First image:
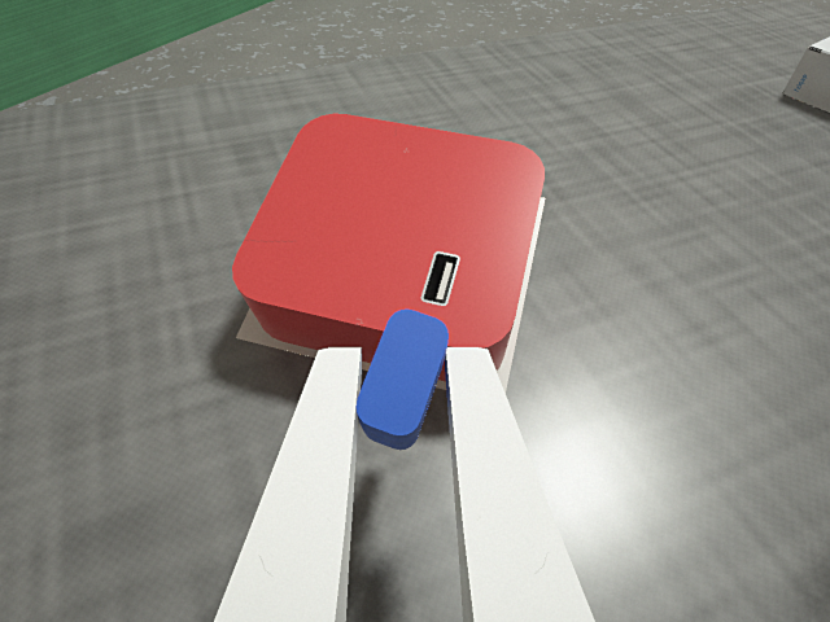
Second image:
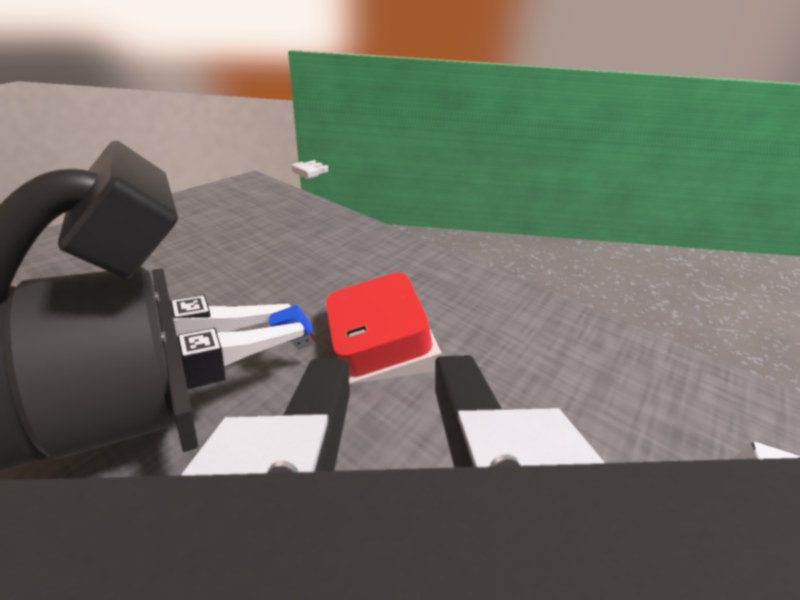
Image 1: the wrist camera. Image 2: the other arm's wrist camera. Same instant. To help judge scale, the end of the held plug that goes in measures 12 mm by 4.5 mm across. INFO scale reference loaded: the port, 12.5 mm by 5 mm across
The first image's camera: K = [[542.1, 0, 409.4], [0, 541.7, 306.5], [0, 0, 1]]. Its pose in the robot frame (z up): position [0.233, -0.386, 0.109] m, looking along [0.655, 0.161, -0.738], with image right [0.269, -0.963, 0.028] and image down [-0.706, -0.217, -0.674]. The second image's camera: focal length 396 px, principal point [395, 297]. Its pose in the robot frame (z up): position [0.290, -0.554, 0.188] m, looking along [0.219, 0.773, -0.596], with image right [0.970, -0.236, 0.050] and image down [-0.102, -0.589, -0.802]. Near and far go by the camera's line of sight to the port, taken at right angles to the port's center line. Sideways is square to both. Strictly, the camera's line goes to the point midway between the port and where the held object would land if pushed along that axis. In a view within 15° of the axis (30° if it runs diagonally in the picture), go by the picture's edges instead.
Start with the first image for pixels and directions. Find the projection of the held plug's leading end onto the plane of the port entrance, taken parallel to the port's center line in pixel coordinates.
[404, 408]
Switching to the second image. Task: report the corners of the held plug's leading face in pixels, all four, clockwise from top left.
[297, 344], [315, 338], [316, 344], [297, 350]
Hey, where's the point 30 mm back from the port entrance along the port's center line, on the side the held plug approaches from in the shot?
[342, 294]
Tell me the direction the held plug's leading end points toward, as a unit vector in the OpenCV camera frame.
[0.29, 0.65, 0.70]
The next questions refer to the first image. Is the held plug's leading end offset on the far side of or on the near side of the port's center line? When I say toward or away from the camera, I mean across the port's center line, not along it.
Near side
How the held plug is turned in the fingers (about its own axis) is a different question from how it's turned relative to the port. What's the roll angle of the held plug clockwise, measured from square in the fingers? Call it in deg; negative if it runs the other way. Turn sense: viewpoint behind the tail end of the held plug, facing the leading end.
20
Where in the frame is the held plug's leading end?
[403, 405]
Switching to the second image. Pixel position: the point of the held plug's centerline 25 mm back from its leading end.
[287, 319]
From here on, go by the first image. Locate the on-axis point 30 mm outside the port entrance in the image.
[442, 187]
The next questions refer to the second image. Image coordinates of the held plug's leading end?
[307, 344]
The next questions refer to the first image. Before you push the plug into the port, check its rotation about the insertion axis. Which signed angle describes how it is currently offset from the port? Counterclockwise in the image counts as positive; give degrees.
-4°
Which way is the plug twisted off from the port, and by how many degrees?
Clockwise, 4°
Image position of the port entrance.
[440, 278]
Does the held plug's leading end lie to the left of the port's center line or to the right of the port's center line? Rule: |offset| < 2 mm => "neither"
Left
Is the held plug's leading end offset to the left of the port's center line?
Yes
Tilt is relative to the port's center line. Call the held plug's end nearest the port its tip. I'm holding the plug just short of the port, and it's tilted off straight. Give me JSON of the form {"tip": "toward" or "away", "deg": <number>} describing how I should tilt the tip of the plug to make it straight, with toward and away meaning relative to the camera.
{"tip": "toward", "deg": 8}
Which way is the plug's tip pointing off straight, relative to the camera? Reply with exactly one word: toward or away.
away
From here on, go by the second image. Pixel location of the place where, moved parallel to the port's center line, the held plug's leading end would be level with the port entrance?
[308, 346]
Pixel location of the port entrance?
[356, 331]
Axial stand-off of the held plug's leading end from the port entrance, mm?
2 mm
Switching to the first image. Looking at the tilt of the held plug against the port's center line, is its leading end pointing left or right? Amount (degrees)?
Left, 3 degrees
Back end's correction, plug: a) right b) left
b
